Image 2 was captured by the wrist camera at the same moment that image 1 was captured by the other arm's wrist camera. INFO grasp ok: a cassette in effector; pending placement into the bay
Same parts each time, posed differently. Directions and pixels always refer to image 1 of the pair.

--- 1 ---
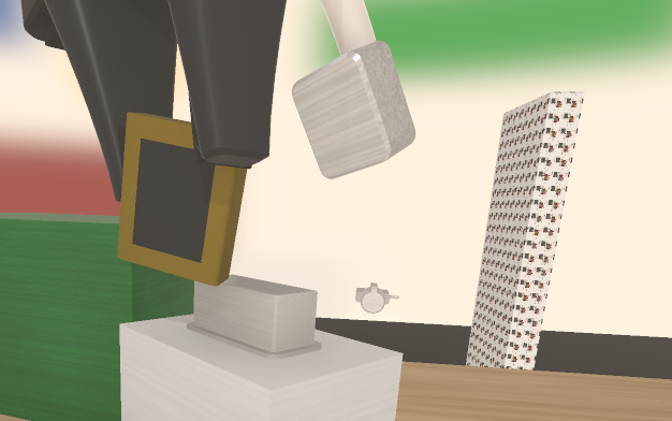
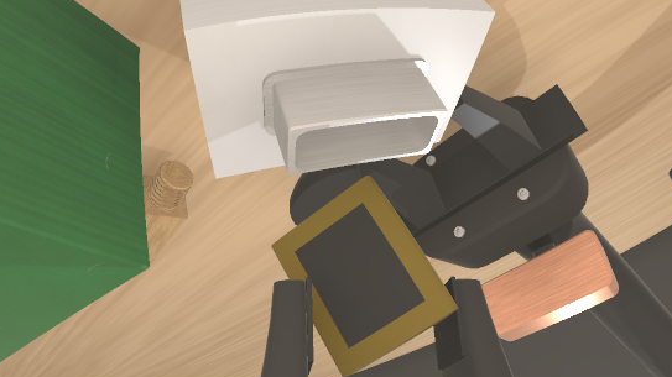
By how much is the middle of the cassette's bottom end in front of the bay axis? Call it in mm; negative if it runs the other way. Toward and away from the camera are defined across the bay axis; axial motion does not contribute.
4.9
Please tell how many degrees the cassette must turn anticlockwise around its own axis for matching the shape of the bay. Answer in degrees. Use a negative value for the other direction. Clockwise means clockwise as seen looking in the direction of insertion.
-31
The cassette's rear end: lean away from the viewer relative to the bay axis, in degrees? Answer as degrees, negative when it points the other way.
-12
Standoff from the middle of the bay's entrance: 4.6 mm

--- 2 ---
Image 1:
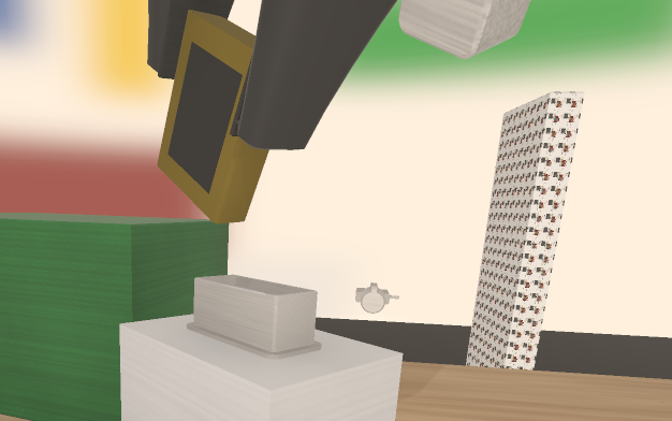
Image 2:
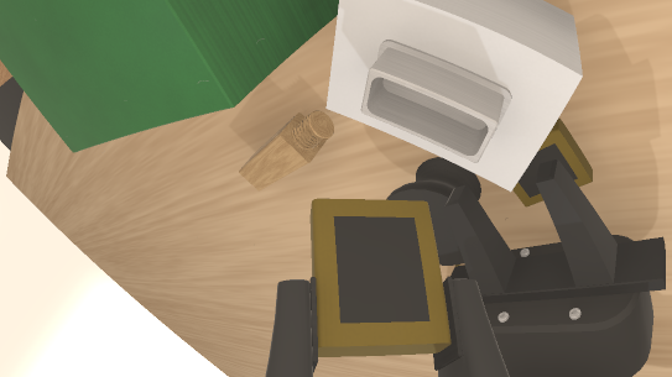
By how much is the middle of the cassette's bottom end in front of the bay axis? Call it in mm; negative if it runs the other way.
7.4
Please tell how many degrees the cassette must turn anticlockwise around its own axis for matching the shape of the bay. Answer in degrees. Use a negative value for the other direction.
0
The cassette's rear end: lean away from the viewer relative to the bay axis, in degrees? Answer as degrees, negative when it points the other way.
-26
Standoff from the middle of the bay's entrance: 24.2 mm

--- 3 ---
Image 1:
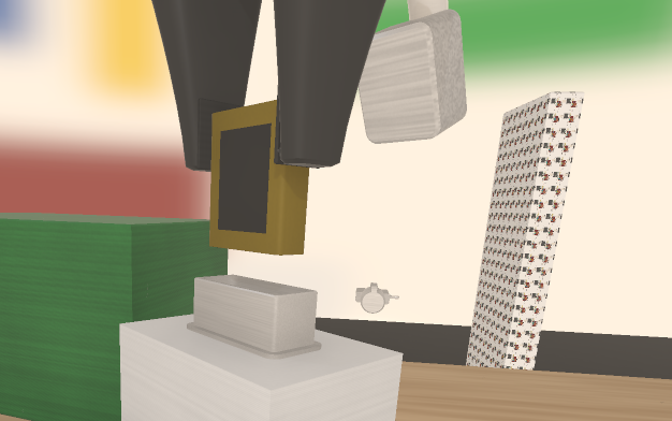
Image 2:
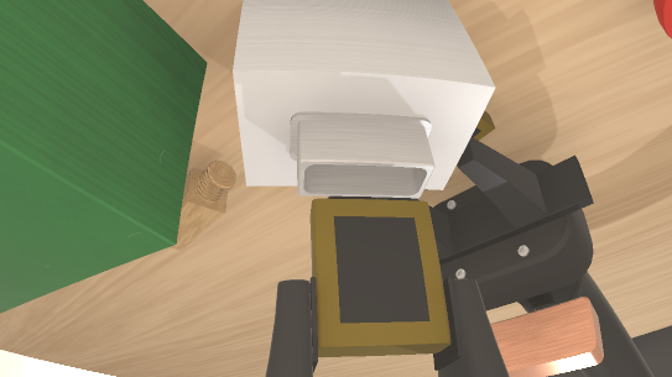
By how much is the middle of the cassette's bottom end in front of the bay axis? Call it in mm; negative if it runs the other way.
0.0
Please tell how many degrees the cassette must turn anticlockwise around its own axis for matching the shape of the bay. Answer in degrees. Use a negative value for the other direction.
0
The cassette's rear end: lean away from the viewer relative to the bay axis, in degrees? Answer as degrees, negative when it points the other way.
0
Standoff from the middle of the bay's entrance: 9.4 mm
